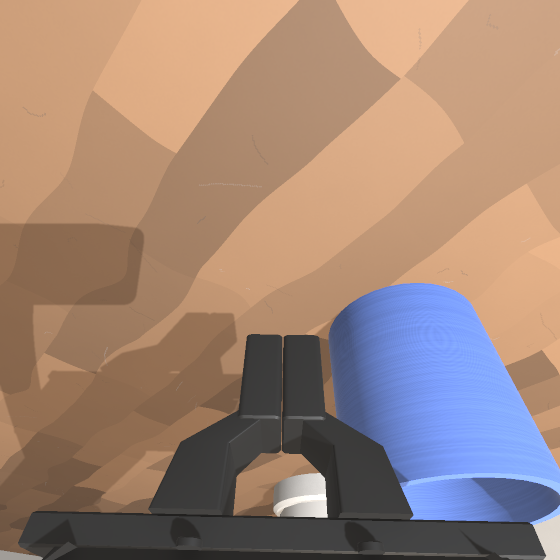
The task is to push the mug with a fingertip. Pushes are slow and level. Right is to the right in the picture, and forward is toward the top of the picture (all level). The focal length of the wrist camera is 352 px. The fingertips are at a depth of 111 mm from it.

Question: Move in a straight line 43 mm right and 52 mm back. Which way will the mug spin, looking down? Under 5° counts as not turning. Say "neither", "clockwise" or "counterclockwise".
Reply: counterclockwise

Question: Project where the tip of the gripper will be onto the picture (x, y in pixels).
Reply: [386, 432]

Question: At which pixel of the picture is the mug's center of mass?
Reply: [416, 401]

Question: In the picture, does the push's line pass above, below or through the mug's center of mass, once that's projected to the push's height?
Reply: Below it

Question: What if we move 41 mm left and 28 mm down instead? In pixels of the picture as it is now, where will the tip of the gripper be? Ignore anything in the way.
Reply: [174, 292]

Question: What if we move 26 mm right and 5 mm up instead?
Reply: [368, 370]

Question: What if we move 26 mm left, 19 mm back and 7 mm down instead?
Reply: [210, 370]

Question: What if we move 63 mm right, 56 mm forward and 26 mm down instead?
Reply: [528, 148]

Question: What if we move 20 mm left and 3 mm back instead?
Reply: [220, 360]

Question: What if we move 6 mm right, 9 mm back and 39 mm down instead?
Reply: [298, 292]

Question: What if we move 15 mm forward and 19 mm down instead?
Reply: [283, 278]

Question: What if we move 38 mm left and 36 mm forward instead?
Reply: [131, 266]
